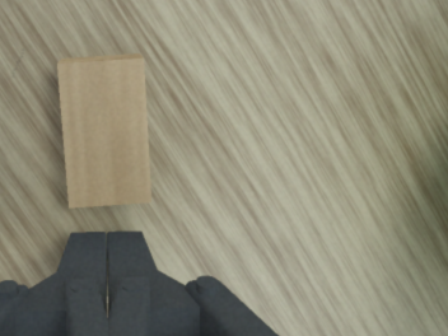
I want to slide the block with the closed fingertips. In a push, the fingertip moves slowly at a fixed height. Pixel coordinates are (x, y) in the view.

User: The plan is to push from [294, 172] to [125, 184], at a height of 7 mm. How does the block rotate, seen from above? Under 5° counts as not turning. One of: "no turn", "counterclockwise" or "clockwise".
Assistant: clockwise

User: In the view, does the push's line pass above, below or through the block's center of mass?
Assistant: Below it
